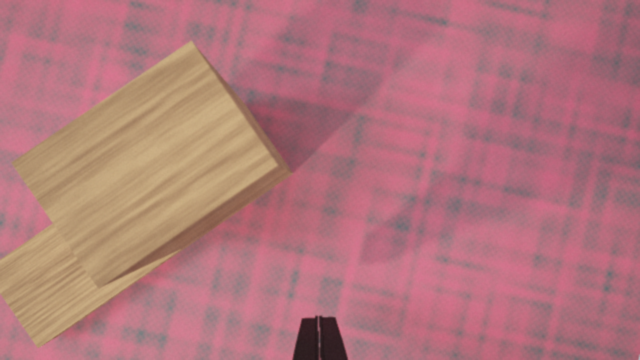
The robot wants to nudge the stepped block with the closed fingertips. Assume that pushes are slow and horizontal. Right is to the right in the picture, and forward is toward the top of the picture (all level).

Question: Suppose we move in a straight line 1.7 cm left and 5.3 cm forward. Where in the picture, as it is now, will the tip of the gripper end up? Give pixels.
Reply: (266, 159)

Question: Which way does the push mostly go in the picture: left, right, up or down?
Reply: up

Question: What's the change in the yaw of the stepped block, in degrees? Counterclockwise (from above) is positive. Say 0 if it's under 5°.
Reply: 14

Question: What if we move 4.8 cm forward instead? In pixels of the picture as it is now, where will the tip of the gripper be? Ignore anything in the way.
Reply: (318, 175)

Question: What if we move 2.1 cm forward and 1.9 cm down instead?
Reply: (318, 249)
